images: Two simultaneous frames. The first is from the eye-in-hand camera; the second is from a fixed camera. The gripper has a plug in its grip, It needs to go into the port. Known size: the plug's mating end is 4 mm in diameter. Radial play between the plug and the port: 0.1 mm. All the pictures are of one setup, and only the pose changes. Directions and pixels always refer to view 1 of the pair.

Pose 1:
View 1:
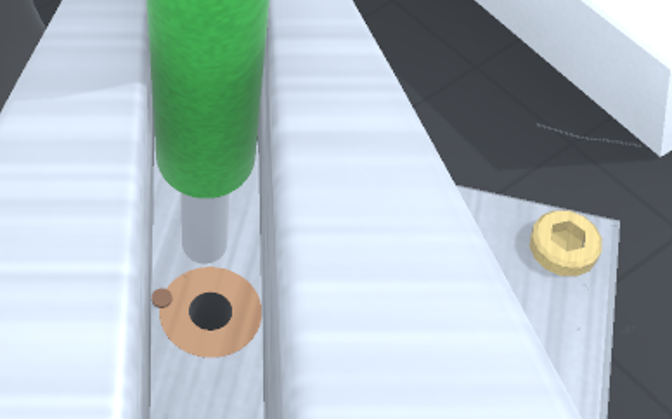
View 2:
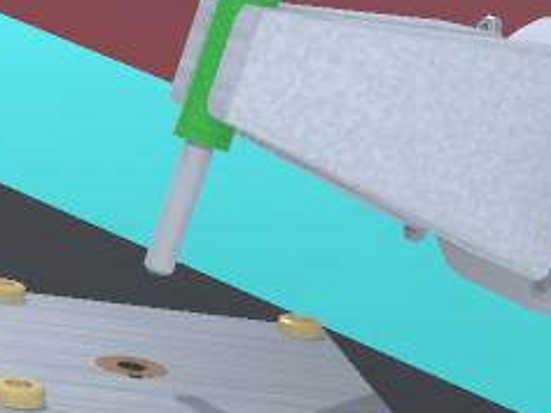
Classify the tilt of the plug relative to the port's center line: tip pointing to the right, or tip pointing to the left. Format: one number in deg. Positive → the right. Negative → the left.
0

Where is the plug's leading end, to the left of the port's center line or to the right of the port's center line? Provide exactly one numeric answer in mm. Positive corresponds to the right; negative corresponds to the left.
-1

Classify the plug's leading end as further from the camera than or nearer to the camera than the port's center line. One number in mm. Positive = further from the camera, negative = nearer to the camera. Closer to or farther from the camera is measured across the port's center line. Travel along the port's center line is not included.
-1
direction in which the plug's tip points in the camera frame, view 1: [0.00, 0.52, 0.85]

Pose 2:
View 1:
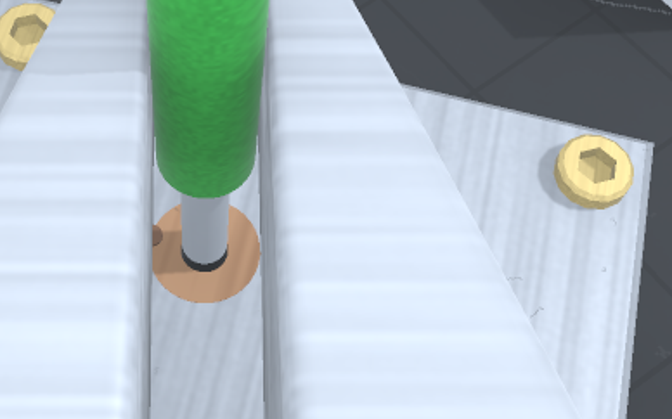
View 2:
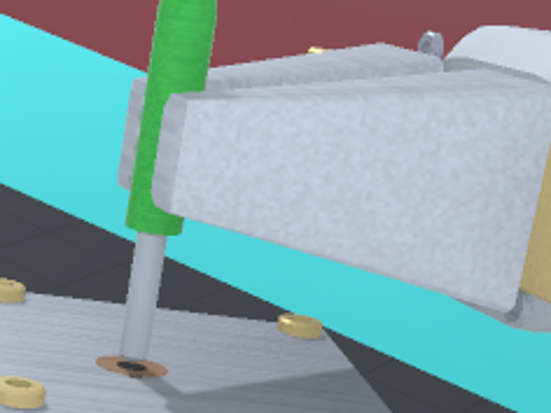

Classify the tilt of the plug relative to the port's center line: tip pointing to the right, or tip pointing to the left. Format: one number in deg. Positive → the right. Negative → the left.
0

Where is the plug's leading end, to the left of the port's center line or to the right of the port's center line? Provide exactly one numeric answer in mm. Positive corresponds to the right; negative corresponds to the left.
0

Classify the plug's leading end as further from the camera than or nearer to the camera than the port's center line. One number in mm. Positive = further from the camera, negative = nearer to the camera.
0
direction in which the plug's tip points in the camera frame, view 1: [0.00, 0.52, 0.85]

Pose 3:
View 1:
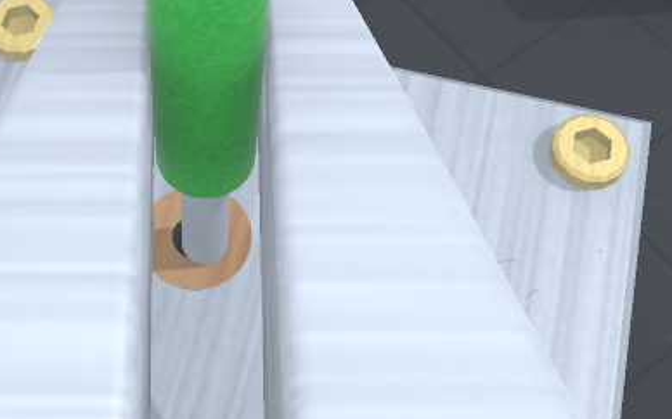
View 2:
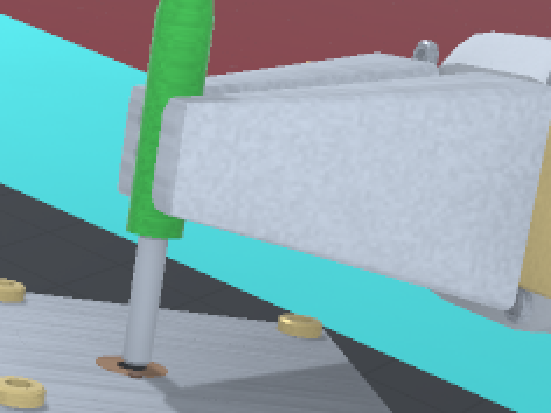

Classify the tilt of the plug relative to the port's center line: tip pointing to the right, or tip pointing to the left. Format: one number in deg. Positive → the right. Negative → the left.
-2

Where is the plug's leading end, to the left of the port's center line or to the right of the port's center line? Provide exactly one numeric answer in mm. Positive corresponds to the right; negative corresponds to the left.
1

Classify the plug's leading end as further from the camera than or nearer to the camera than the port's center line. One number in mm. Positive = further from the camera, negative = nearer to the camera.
-1
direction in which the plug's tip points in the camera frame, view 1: [0.00, 0.52, 0.85]

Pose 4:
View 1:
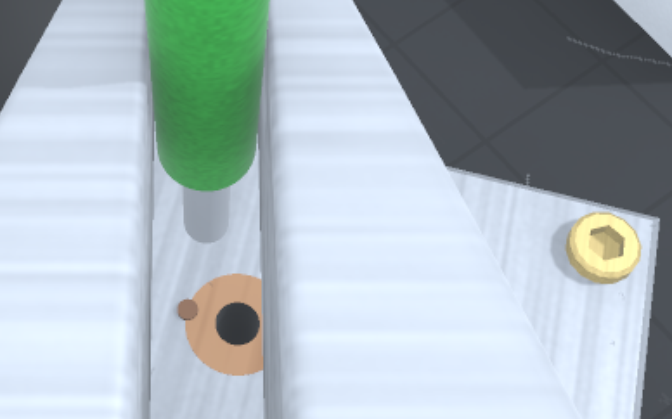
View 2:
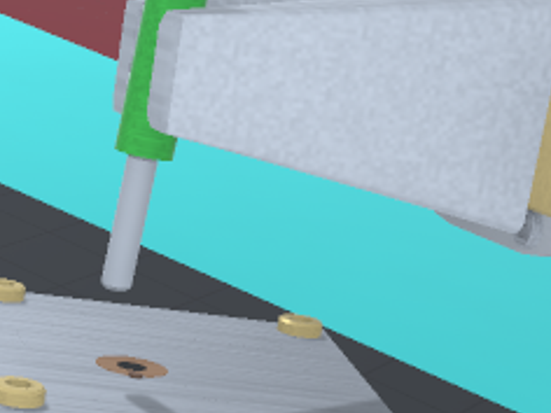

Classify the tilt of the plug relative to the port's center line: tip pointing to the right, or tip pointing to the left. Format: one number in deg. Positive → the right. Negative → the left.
0

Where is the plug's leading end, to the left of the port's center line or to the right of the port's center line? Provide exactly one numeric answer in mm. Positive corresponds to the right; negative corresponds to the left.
-3

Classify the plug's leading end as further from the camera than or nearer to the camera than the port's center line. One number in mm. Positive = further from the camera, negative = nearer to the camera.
5
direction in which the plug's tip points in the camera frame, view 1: [0.01, 0.46, 0.89]

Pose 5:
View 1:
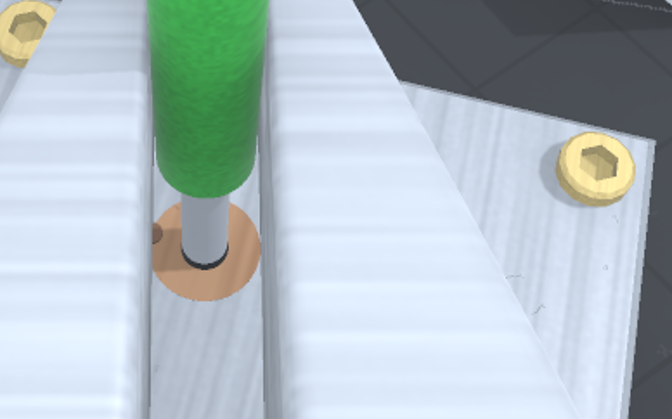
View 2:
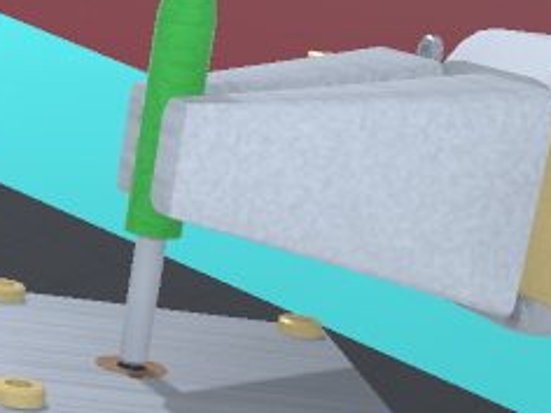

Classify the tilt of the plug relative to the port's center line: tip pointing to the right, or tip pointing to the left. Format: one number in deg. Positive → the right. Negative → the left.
0

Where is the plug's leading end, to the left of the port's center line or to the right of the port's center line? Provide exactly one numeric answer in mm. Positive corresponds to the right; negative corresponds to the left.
0

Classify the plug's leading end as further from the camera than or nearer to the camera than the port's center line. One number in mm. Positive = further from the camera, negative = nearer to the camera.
0
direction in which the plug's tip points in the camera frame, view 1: [0.00, 0.52, 0.85]

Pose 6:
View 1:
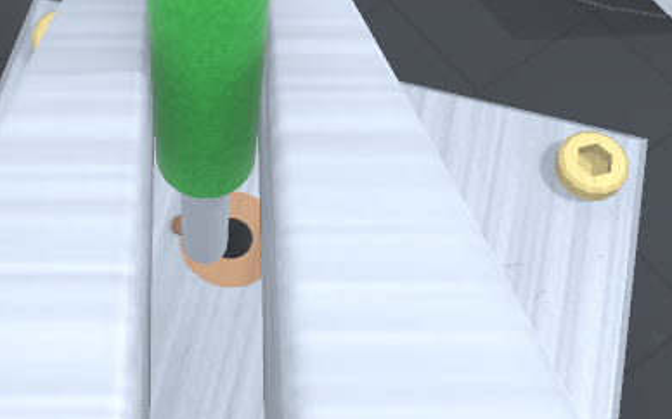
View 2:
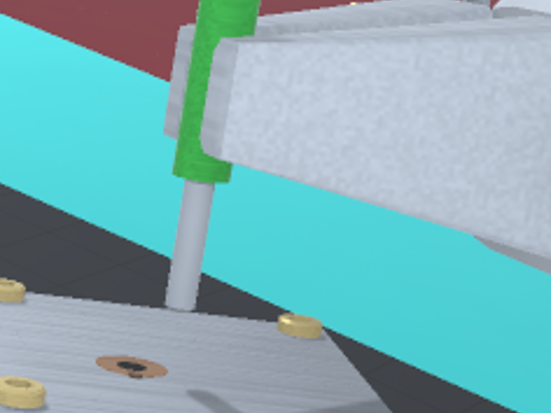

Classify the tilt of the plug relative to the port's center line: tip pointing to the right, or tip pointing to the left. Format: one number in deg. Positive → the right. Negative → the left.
0

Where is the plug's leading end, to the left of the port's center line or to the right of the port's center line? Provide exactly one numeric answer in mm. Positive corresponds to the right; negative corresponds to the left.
-2

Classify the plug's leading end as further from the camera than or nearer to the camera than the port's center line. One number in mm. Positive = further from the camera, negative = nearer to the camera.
-5
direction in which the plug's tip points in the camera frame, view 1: [0.00, 0.52, 0.85]
